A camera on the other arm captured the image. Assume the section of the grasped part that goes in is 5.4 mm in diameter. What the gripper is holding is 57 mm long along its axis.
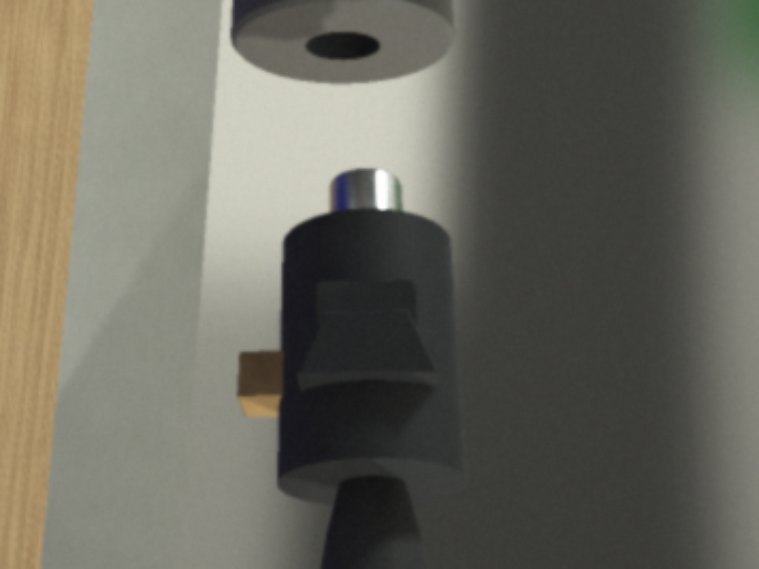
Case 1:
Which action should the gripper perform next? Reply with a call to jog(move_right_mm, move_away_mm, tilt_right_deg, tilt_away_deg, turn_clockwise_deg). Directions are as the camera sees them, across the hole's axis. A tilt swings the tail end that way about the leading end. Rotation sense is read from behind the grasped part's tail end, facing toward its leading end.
jog(-1.6, -2.4, 0, 12, 0)

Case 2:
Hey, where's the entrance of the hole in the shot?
[342, 46]

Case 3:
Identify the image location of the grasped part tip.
[365, 184]

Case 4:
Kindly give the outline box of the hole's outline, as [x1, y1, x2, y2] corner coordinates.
[305, 31, 380, 60]

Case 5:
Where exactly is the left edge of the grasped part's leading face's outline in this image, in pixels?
[328, 185]

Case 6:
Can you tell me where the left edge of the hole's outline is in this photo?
[305, 46]

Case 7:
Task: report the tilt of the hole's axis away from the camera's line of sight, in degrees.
68

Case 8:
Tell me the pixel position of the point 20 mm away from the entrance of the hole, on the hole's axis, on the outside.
[343, 323]

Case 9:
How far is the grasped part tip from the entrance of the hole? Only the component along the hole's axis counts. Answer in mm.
10.0 mm

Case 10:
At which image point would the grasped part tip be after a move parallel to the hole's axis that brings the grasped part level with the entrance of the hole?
[363, 57]
